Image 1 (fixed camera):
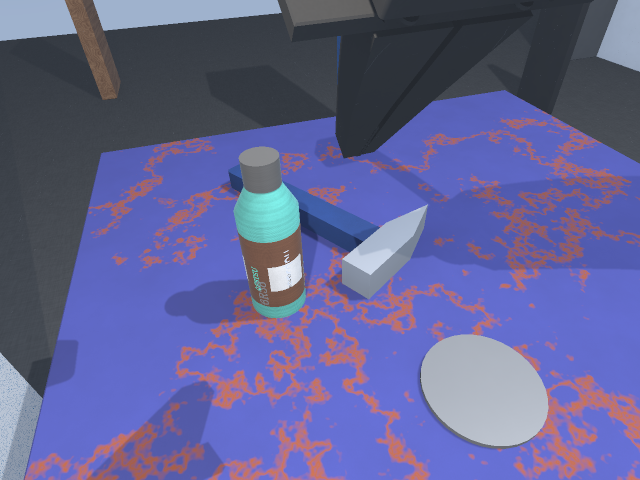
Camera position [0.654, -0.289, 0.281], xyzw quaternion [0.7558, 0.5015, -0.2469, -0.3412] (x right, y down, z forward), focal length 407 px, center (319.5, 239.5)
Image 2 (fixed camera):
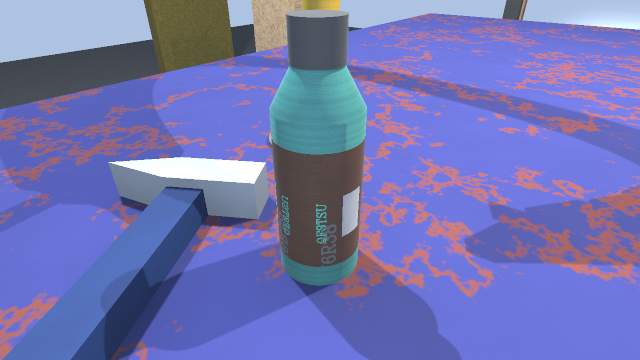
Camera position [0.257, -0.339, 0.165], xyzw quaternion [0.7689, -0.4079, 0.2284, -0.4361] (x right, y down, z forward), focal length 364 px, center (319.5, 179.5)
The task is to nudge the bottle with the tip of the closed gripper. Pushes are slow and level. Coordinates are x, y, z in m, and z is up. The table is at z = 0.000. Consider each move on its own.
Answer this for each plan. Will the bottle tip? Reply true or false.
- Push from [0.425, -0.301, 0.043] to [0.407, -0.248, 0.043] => false
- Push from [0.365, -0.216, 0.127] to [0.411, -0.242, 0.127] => true
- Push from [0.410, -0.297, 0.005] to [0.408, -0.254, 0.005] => false
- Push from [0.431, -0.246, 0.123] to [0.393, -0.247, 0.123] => true
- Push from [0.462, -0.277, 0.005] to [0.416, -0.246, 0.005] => false
